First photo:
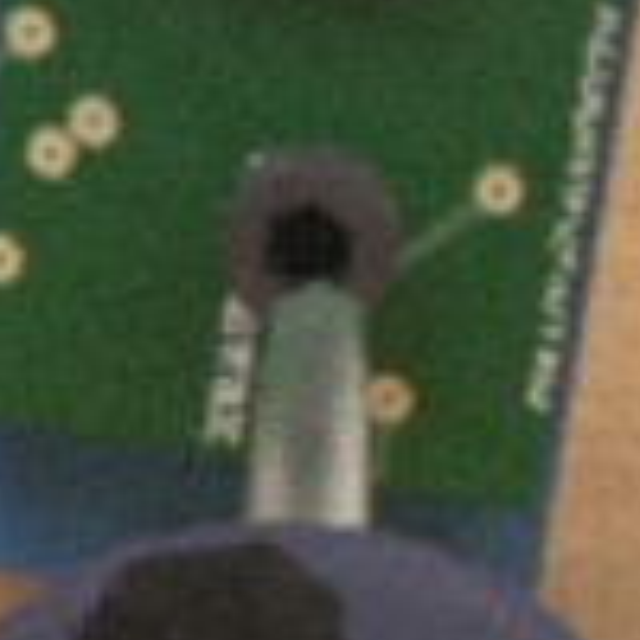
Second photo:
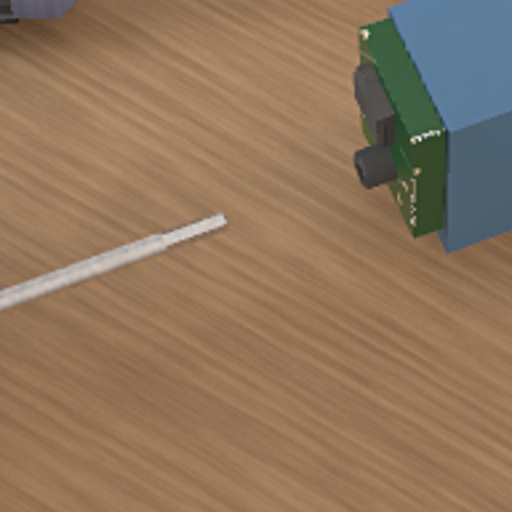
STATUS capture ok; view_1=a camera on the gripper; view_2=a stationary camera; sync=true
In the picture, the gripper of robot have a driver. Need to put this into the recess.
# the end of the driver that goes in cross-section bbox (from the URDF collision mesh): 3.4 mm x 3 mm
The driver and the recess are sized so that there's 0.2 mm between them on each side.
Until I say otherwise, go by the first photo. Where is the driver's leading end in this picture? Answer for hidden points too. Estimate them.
(317, 332)
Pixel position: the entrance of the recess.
(307, 251)
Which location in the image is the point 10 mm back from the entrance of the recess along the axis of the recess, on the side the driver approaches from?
(301, 295)
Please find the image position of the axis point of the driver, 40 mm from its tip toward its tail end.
(302, 581)
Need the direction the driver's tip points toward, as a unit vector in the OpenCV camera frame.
[0.00, -0.37, 0.93]
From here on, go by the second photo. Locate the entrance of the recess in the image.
(359, 171)
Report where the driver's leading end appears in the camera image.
(224, 220)
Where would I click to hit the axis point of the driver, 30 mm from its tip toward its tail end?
(39, 287)
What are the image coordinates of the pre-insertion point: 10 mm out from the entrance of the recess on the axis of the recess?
(300, 192)
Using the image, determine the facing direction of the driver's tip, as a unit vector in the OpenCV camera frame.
[0.90, -0.30, 0.31]
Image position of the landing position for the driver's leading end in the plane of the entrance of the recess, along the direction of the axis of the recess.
(361, 171)
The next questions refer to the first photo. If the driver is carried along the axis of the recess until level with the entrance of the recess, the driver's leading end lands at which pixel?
(329, 228)
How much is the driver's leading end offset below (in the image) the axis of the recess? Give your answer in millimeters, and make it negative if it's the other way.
-0.8
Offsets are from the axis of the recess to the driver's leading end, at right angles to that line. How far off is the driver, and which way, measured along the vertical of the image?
0.8 mm toward the top
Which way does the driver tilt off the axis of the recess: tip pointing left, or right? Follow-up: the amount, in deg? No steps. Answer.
left, 1°
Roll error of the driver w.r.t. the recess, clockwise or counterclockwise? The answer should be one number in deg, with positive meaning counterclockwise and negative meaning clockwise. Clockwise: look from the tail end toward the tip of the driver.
+9
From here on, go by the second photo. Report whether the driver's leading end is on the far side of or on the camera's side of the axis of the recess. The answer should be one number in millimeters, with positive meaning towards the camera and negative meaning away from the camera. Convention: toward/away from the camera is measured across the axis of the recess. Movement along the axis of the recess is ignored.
+1.1
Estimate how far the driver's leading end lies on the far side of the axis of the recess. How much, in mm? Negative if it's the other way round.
-1.1
